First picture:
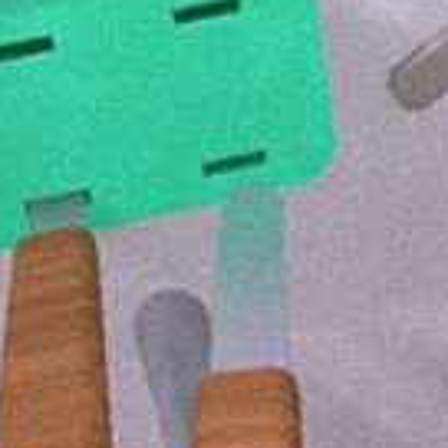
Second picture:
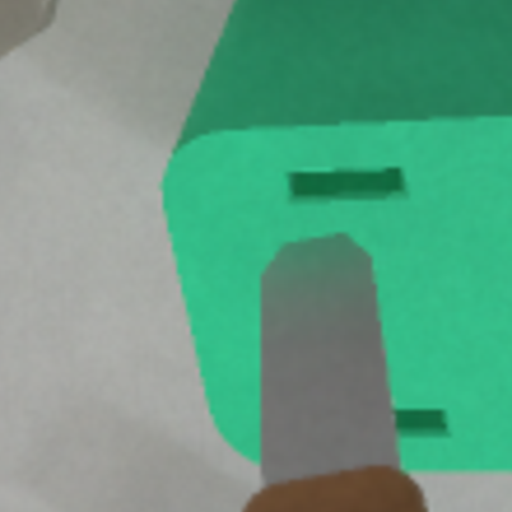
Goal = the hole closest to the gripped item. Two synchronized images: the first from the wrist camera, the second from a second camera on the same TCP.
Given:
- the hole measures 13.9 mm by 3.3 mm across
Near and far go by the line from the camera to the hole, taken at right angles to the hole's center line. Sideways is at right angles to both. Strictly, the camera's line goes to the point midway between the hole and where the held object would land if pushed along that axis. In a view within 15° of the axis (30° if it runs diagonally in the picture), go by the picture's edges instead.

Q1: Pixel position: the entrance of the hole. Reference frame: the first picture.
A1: (235, 164)
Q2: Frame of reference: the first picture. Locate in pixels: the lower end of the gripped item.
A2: (252, 184)
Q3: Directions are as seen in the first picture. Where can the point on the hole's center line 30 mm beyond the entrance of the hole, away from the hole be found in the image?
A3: (261, 225)
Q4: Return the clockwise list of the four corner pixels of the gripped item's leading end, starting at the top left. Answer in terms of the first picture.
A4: (235, 184), (269, 180), (269, 183), (236, 188)
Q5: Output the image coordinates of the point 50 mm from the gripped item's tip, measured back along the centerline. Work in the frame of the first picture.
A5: (249, 363)
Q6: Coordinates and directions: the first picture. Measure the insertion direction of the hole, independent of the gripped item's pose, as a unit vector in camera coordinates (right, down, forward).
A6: [-0.13, -0.29, 0.95]
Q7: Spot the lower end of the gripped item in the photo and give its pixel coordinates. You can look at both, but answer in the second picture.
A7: (314, 241)
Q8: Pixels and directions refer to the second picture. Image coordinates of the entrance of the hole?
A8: (344, 184)
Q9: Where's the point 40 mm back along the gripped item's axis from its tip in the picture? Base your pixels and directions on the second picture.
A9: (328, 430)
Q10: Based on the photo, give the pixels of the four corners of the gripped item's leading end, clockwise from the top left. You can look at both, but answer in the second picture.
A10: (283, 243), (344, 232), (345, 239), (285, 250)
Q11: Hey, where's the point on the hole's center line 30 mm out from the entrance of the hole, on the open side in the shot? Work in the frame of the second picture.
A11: (302, 352)
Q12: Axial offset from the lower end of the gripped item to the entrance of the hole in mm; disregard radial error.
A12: 11 mm
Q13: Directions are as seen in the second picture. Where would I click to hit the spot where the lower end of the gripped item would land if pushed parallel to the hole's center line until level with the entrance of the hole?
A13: (329, 184)
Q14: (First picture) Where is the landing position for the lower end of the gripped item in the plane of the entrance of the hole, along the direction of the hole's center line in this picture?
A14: (243, 163)
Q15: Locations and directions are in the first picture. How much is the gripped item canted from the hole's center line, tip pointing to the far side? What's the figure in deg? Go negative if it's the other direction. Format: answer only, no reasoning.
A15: -7
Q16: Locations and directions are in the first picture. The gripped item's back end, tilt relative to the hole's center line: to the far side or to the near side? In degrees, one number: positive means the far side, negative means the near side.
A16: +7
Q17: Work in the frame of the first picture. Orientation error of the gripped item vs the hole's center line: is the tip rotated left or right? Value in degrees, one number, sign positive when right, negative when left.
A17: +15
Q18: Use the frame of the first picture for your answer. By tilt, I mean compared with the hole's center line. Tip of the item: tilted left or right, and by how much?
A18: Right by 15°
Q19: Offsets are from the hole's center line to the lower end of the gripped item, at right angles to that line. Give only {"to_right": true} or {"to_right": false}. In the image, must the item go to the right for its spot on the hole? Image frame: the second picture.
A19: {"to_right": true}
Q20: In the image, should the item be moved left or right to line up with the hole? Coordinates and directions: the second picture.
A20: Right
